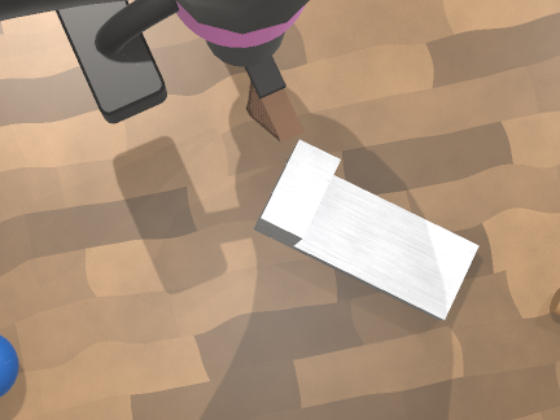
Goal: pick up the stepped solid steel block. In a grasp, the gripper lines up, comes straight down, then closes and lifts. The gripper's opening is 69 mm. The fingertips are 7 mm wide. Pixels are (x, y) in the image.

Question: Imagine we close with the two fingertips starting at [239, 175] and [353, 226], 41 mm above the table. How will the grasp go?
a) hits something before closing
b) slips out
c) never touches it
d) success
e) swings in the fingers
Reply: d
